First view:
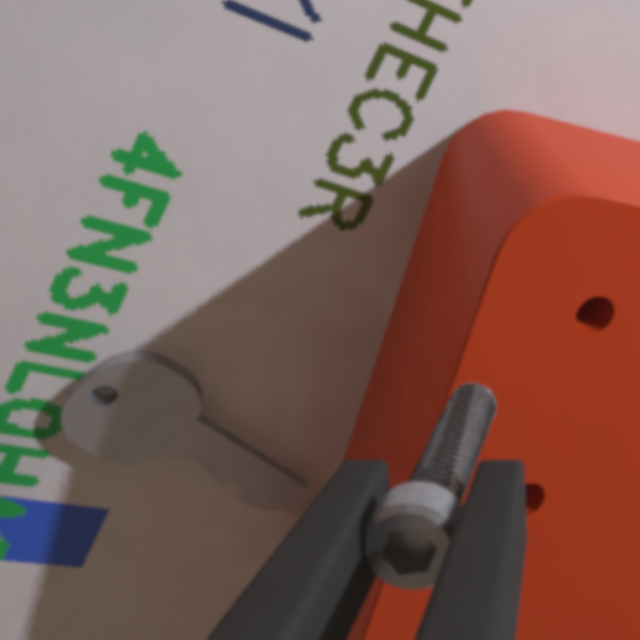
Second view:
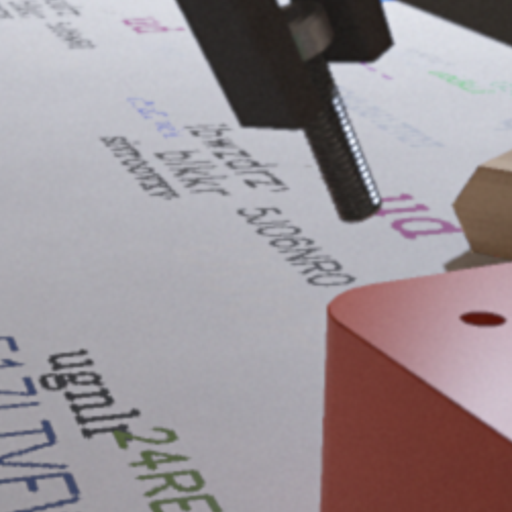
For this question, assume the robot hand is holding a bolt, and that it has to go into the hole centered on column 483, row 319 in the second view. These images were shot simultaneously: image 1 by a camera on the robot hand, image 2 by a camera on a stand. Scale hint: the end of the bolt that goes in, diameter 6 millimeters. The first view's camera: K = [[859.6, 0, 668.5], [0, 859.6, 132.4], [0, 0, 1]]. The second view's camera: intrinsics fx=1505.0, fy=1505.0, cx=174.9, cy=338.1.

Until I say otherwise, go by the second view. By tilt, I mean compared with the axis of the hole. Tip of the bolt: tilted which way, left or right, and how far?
21° to the right

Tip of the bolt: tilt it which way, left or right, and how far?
21° to the left

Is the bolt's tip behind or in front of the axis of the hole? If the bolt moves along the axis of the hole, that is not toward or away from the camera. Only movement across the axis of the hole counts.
In front

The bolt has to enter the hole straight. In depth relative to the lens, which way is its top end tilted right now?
Toward the lens

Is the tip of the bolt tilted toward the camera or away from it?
away
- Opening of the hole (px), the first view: (595, 314)
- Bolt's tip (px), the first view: (473, 403)
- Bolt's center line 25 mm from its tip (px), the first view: (415, 537)
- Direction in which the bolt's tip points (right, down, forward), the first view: [0.00, -0.20, 0.98]
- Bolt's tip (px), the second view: (361, 211)
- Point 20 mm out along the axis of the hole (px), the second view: (493, 176)
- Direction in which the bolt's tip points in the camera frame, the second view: [0.39, 0.77, 0.50]
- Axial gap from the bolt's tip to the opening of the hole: 19.3 mm
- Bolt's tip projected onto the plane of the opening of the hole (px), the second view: (354, 356)
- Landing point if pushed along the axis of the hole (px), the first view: (445, 324)
